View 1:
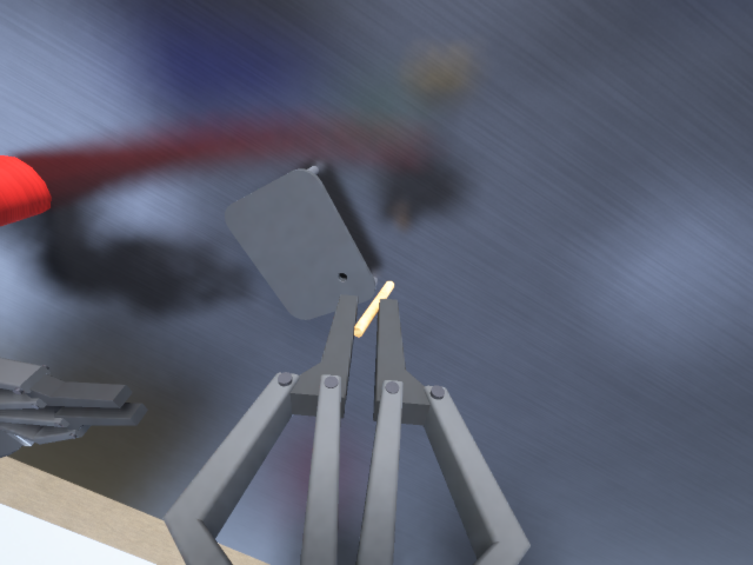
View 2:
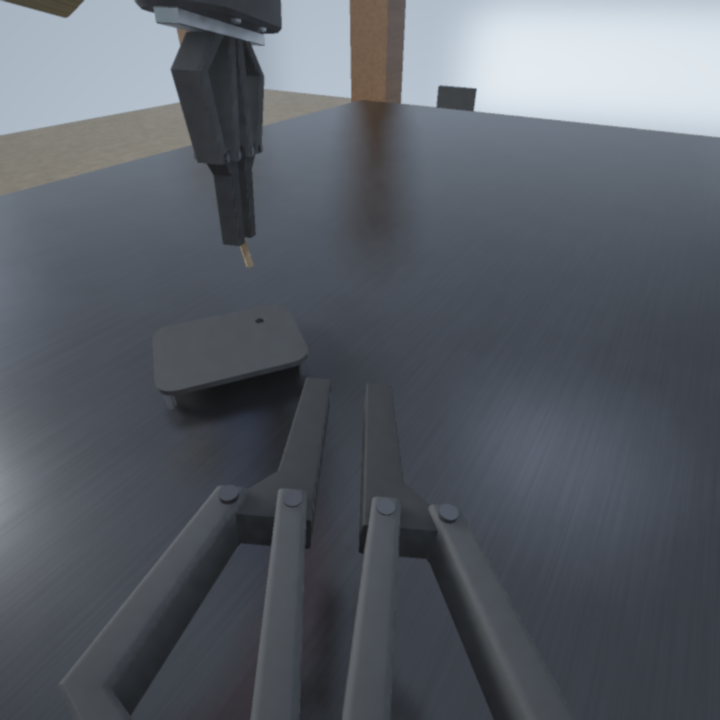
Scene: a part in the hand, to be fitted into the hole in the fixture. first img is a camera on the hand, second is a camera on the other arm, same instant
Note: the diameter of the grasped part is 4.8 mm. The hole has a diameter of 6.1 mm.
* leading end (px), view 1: (390, 285)
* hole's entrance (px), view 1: (342, 277)
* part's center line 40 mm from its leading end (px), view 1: (360, 327)
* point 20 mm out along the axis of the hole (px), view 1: (333, 294)
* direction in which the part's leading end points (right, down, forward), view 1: [0.36, -0.46, 0.82]
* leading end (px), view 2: (249, 265)
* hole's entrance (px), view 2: (259, 320)
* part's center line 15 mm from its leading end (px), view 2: (244, 247)
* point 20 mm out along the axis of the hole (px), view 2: (255, 294)
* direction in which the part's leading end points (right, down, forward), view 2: [0.06, 0.63, 0.77]
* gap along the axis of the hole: 23.8 mm
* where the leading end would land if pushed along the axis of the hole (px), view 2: (255, 294)
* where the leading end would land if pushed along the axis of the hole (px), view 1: (395, 264)

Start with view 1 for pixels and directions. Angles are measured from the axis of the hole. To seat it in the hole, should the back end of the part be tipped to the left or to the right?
right

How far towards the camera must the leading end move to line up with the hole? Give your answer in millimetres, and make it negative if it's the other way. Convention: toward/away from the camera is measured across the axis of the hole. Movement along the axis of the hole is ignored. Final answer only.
-22.3

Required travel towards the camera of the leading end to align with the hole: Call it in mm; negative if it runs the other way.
-22.3

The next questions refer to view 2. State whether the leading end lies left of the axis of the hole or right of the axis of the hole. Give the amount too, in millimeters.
0.0 mm
